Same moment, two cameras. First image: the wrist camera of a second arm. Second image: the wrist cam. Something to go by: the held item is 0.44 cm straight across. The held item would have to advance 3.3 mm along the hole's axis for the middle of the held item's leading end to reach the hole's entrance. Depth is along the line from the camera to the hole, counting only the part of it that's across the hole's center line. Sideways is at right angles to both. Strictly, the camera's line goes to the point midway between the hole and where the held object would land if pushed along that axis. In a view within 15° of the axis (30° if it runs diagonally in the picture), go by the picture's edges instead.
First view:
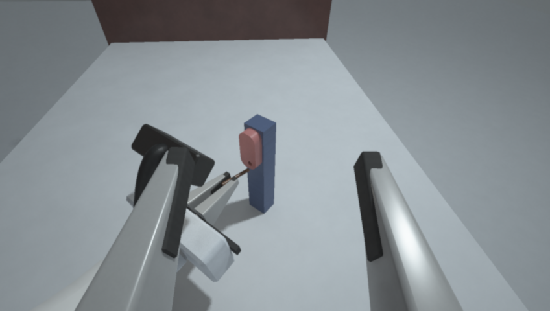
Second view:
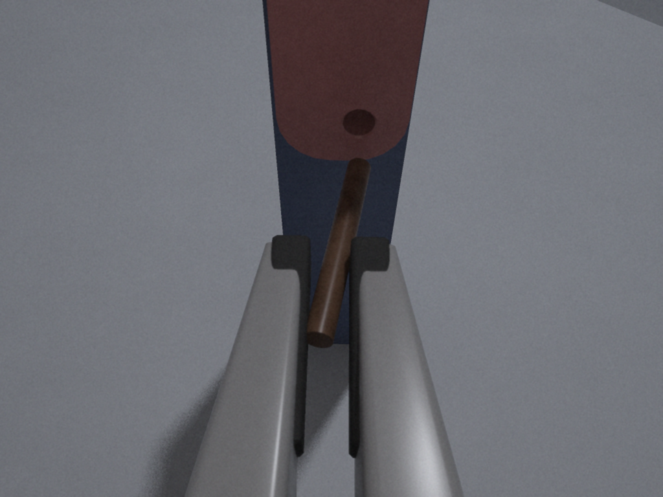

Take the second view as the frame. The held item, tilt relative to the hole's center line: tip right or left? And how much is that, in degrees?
Right, 10°
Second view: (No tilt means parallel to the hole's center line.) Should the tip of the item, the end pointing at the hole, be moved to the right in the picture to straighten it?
No
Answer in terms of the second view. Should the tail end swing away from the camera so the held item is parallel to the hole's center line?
Yes
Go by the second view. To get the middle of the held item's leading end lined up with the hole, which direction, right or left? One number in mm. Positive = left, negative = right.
-0.2
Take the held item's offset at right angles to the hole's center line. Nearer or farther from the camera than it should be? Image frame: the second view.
farther
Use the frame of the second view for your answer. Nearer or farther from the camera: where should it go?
nearer
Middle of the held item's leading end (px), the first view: [248, 169]
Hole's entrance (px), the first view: [249, 163]
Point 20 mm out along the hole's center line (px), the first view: [238, 173]
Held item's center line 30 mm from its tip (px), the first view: [227, 181]
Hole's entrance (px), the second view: [359, 124]
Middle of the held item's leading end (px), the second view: [359, 167]
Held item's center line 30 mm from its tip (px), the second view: [328, 298]
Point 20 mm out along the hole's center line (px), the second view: [361, 206]
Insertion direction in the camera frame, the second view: [0.02, -0.78, 0.62]
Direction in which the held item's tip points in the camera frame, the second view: [0.19, -0.75, 0.63]
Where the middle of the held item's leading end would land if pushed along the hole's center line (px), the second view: [358, 155]
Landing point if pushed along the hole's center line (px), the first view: [250, 168]
